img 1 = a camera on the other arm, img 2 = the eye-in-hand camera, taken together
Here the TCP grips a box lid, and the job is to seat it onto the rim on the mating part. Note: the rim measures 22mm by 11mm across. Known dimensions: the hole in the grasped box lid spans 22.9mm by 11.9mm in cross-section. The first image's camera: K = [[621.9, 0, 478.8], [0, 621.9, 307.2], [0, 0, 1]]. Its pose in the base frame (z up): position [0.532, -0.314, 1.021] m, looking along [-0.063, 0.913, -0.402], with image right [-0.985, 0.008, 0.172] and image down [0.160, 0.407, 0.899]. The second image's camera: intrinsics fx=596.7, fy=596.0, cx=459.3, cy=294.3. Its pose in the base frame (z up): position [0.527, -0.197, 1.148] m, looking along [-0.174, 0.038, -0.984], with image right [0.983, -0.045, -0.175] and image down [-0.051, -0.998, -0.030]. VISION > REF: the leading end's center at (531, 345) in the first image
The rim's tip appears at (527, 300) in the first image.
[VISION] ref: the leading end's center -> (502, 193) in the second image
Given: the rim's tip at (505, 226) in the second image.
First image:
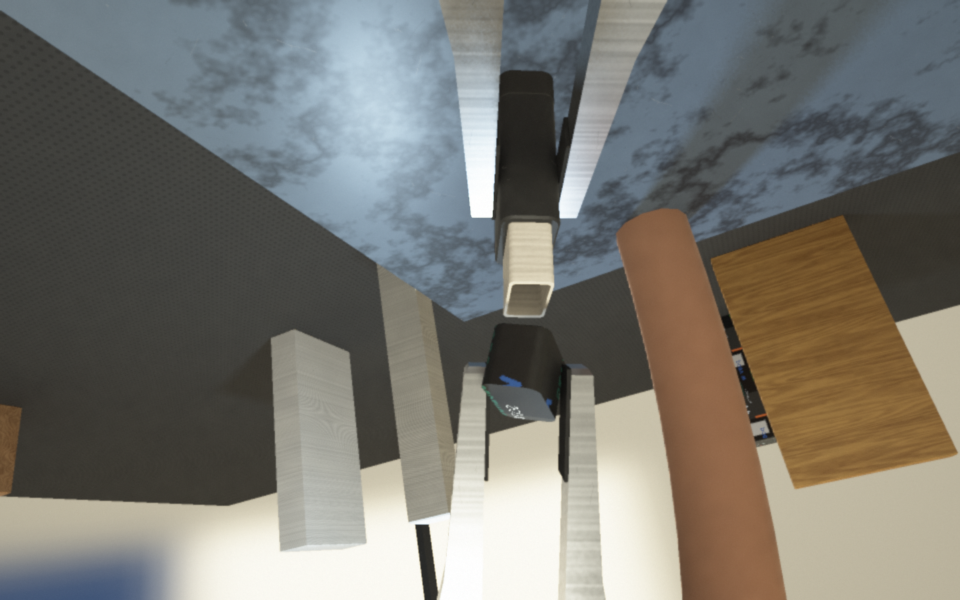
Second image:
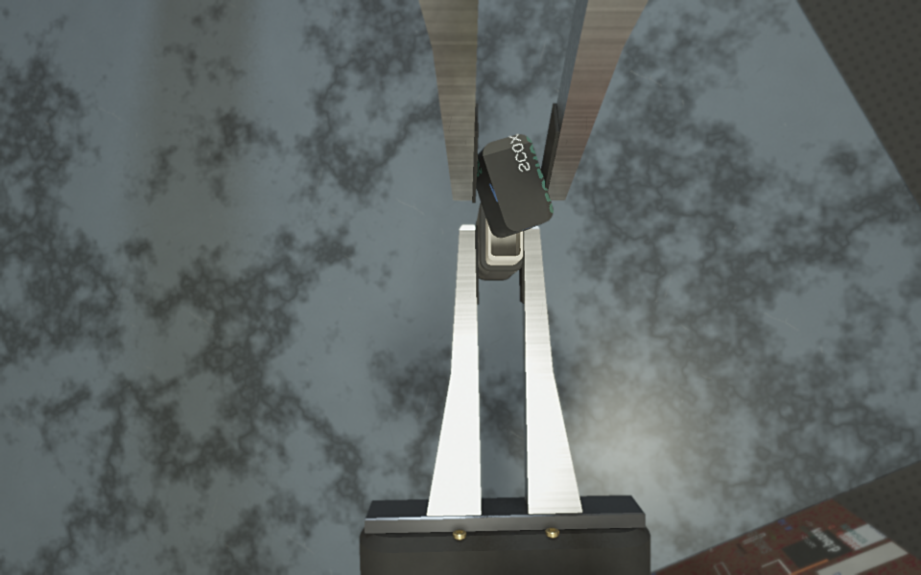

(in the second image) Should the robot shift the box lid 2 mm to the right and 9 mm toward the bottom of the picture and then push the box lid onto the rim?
Not yet. Swing the box lid's rear end 12° to the left, pivoting on its leading end. Roll it 19° clockwise, as seen from its rear end. Then make that move, and guide it straight on.

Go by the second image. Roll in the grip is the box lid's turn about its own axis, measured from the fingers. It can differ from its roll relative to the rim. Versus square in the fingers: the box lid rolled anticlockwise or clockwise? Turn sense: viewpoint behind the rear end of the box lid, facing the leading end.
anticlockwise
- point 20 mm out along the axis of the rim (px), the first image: (529, 374)
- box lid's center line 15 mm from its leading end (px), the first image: (520, 399)
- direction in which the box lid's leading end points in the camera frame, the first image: [0.21, -0.89, 0.41]
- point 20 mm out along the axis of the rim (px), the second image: (510, 215)
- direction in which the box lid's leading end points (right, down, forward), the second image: [-0.21, 0.03, 0.98]
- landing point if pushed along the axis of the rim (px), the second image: (500, 199)
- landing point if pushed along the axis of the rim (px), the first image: (530, 314)

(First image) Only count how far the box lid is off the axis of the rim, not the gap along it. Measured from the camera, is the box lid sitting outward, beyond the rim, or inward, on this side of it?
Outward

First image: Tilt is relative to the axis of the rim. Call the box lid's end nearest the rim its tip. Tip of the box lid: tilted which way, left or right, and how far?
12° to the right

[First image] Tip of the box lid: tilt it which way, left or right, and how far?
12° to the left

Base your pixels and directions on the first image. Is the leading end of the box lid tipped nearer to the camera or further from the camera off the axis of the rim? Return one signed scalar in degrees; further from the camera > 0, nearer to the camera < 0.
2
